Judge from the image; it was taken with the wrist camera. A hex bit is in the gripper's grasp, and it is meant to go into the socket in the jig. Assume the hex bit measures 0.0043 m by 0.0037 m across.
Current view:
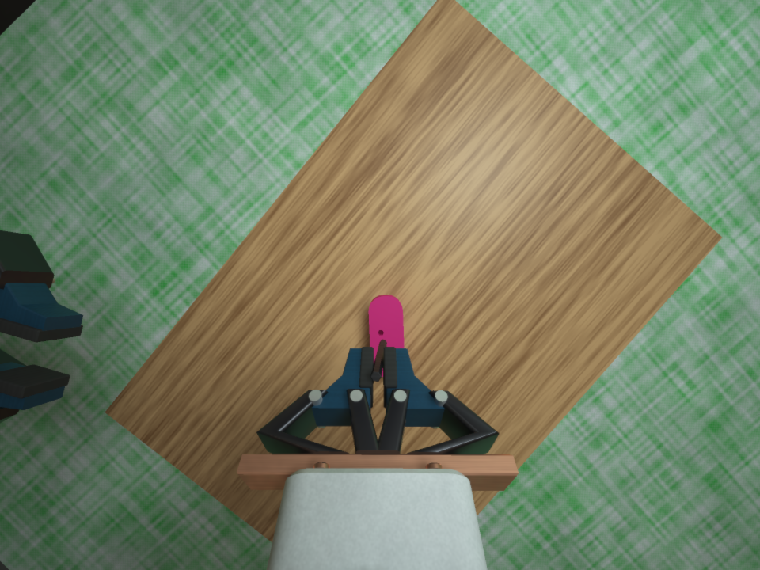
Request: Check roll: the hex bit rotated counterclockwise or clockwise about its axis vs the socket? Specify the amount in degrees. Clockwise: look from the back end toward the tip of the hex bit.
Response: Hard to tell from this view: probably between 31.0 degrees clockwise and 9.0 degrees counterclockwise. I'd look again from closer, or from another side.

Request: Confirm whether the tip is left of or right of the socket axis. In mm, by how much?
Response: Right, 1.0 mm

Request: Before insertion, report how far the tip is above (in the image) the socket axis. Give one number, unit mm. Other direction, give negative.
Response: 5.7

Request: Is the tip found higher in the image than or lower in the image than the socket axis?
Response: Higher

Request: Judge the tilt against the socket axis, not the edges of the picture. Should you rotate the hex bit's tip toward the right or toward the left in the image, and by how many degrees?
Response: Toward the left, 4.0°

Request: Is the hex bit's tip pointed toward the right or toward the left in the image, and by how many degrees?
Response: Toward the right, 4.0°
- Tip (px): (383, 342)
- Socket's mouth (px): (380, 332)
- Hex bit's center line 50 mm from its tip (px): (376, 374)
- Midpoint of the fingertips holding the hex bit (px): (378, 358)
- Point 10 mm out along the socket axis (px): (380, 335)
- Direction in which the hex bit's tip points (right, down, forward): [0.07, -0.06, 1.00]

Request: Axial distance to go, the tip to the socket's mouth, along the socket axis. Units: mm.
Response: Hard to tell when looking along the axis: roughly 49 to 72 mm. A side view would help.
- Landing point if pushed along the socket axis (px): (382, 325)
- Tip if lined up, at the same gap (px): (381, 352)
